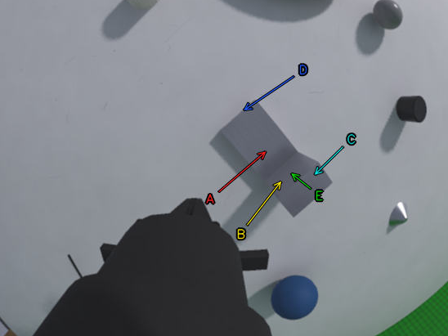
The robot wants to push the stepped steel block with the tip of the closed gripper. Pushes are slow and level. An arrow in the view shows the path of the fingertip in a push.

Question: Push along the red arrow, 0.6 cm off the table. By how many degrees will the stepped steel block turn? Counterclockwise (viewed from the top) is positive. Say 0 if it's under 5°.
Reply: -29
